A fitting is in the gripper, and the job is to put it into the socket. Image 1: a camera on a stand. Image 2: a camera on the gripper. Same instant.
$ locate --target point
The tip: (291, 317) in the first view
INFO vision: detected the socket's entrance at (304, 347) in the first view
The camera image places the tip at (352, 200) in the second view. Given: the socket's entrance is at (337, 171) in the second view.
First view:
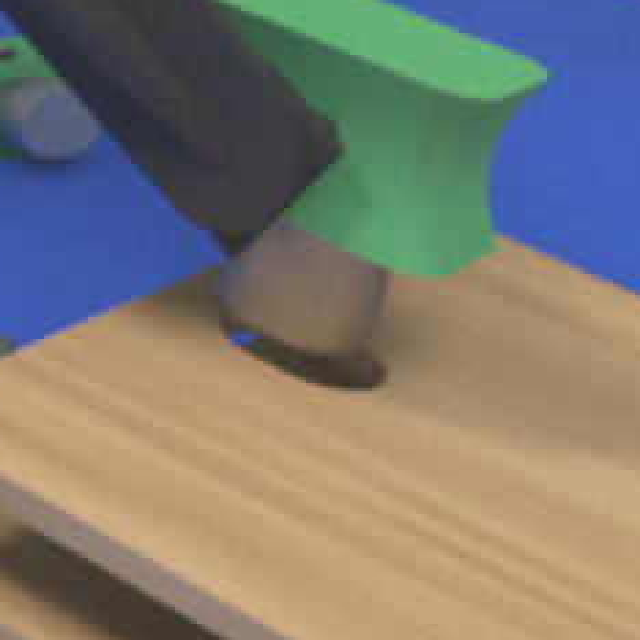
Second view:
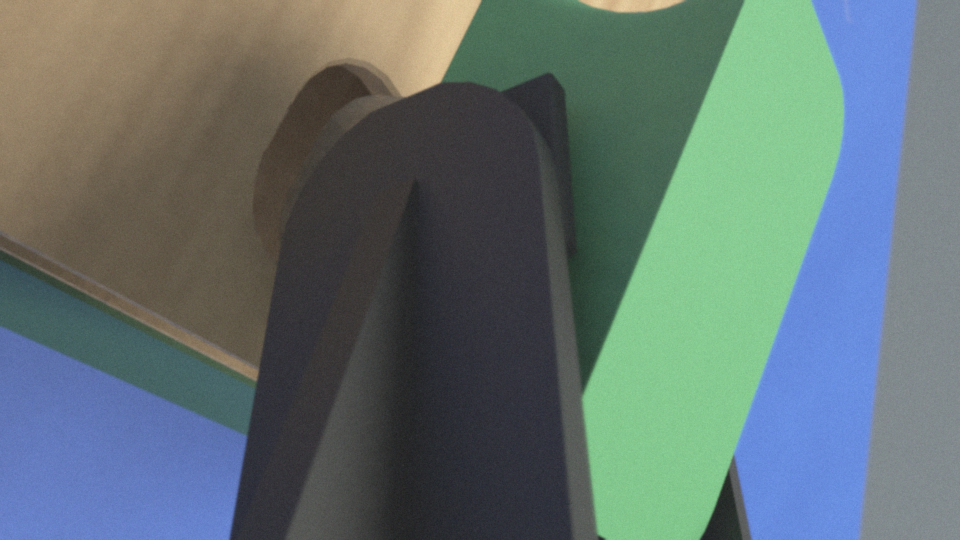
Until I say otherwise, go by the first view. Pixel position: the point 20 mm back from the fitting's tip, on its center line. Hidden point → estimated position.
(330, 172)
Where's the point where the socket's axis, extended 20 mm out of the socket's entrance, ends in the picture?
(344, 204)
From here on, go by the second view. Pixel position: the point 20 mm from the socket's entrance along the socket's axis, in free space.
(493, 194)
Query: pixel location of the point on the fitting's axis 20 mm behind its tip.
(515, 229)
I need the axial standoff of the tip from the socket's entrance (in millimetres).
3 mm
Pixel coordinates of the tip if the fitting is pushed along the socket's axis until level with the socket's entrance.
(330, 196)
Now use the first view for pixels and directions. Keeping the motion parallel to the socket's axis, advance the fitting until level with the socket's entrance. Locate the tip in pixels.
(285, 340)
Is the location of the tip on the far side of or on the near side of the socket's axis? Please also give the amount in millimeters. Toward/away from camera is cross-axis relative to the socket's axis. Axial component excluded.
0 mm
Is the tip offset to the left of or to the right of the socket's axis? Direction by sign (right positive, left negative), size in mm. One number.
-3
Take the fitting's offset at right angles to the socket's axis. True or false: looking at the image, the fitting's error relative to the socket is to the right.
False
